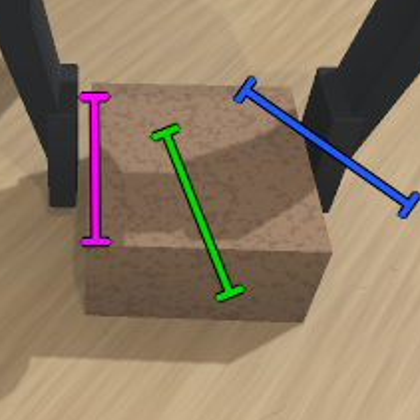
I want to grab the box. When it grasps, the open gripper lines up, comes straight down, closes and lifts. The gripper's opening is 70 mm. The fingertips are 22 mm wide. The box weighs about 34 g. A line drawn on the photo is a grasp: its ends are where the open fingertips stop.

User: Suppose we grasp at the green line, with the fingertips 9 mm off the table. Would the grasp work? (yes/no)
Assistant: no
